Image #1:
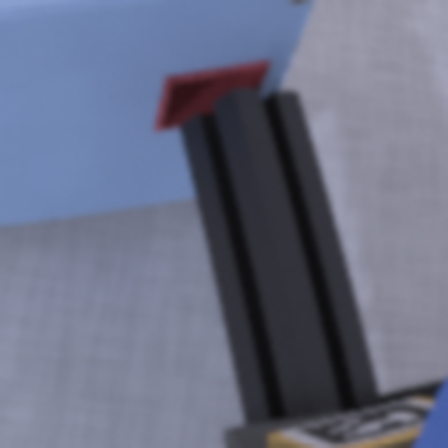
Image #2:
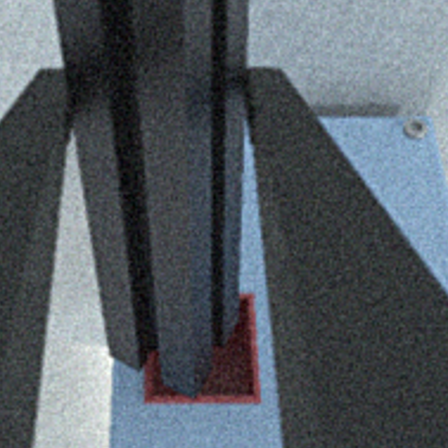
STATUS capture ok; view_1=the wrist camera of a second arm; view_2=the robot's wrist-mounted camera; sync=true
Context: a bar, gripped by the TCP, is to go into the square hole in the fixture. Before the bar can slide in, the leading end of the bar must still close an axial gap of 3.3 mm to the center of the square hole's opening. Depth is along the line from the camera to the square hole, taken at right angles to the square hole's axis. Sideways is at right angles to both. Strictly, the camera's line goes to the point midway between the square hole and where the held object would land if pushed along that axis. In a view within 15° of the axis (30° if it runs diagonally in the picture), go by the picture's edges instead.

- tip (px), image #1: (238, 108)
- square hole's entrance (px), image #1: (211, 100)
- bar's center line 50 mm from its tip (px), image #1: (292, 320)
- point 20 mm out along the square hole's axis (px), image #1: (232, 178)
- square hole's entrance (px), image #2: (200, 344)
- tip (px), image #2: (174, 338)
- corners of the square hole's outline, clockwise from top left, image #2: (150, 297), (248, 297), (254, 395), (149, 395)
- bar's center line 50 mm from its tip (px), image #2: (165, 187)
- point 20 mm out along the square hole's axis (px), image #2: (202, 303)
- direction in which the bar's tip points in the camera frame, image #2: [0.05, 0.72, 0.69]
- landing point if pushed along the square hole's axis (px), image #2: (174, 344)
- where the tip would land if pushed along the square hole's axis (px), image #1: (234, 96)

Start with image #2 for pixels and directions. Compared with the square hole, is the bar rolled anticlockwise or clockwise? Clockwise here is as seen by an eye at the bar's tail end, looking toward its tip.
clockwise

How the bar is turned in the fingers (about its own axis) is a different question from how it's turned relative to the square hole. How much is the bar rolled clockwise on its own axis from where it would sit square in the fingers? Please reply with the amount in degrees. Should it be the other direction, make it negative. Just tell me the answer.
29

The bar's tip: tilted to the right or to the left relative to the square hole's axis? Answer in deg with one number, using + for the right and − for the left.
1

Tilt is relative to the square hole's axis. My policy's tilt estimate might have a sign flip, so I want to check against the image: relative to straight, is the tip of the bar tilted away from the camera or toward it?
The tip is tilted toward the camera.

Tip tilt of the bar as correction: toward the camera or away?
As correction, the tip should be tilted 7° away from the camera.

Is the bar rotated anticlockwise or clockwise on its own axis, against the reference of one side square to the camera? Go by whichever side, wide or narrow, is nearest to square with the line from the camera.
clockwise
